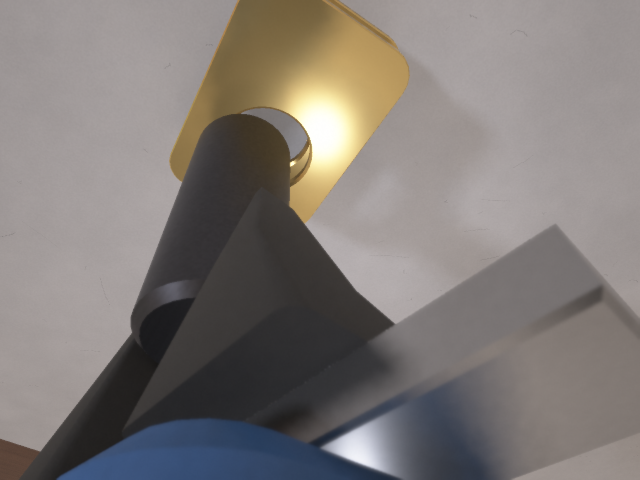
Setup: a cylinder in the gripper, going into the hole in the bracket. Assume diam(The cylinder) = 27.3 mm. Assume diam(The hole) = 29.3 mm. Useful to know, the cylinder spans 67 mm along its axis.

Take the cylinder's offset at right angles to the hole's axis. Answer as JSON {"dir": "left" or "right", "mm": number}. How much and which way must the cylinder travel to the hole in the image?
{"dir": "right", "mm": 6}
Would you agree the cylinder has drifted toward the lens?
Yes
